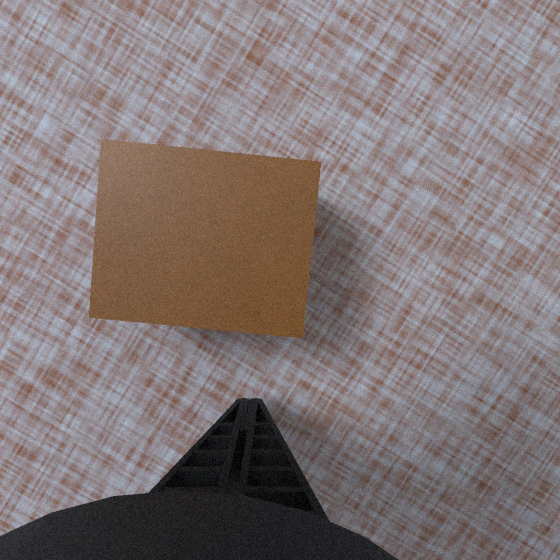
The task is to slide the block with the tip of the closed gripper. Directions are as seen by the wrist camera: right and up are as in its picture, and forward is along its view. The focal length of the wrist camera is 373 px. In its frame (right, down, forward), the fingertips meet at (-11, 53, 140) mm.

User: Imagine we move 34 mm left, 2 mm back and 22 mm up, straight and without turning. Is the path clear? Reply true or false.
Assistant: true

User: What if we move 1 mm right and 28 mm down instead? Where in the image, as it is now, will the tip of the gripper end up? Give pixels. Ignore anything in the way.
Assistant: (253, 495)

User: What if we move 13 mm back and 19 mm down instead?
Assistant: (246, 493)

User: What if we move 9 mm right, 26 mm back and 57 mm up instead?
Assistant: (273, 267)

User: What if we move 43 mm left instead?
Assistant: (135, 421)
